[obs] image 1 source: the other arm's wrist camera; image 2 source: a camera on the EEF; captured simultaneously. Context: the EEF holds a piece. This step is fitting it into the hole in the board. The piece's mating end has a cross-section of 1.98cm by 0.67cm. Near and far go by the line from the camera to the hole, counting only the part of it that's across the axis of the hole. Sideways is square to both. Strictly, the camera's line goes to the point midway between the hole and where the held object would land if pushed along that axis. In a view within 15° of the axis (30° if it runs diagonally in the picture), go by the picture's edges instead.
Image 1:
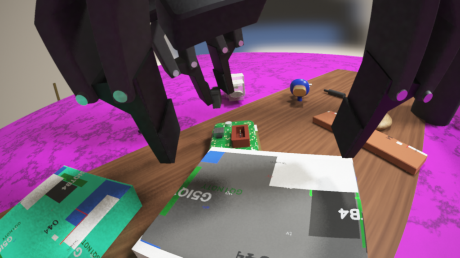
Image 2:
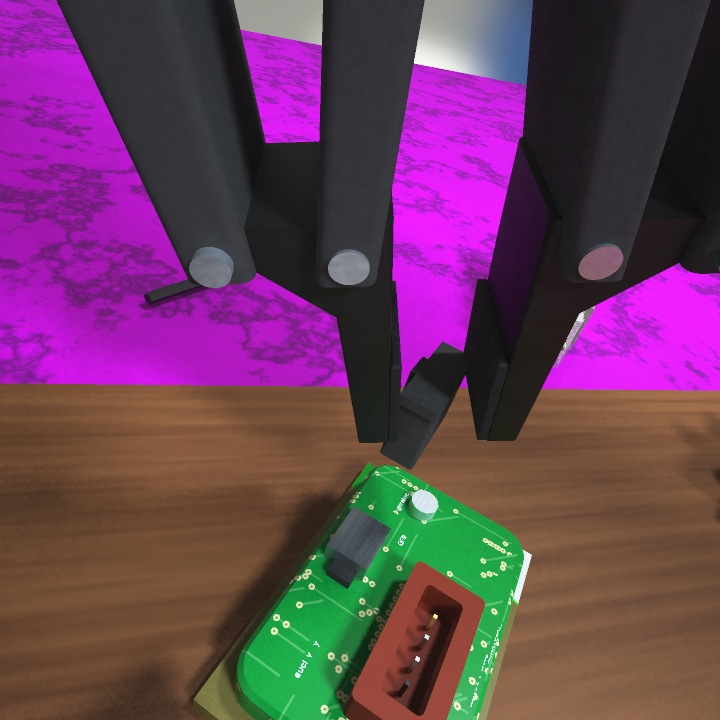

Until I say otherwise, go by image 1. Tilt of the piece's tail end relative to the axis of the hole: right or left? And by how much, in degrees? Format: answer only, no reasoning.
Right, 0.9°

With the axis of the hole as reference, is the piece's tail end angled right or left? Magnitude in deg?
Right, 0.9°

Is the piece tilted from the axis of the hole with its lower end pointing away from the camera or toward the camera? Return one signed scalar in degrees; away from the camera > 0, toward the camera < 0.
-1.3

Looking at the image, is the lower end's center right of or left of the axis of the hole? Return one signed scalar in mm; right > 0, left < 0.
-16.6

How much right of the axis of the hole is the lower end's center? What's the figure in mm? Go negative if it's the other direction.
-16.6

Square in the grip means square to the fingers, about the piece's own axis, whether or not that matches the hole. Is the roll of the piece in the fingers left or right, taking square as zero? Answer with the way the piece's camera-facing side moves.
Left

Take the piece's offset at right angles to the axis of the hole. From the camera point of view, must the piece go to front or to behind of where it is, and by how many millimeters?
To front, 28.5 mm

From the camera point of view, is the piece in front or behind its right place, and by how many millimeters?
Behind, 28.5 mm

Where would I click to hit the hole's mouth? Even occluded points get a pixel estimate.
(240, 131)

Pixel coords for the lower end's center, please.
(217, 105)

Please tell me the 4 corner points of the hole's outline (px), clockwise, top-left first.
(235, 126), (244, 126), (245, 137), (235, 138)

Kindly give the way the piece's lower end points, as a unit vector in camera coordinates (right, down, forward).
[0.09, 0.91, 0.41]

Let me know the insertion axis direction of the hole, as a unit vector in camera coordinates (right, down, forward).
[0.11, 0.90, 0.43]

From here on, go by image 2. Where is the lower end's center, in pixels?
(414, 432)

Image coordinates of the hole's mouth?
(425, 643)

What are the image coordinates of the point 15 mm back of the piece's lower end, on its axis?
(440, 375)

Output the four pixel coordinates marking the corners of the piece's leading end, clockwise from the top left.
(418, 399), (446, 414), (410, 471), (378, 453)

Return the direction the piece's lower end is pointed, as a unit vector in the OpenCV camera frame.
[-0.25, 0.77, 0.58]

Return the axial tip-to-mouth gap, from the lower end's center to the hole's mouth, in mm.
15.6 mm

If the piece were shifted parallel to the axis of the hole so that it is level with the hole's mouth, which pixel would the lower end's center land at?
(393, 482)

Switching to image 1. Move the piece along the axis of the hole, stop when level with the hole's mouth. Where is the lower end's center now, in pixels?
(219, 120)
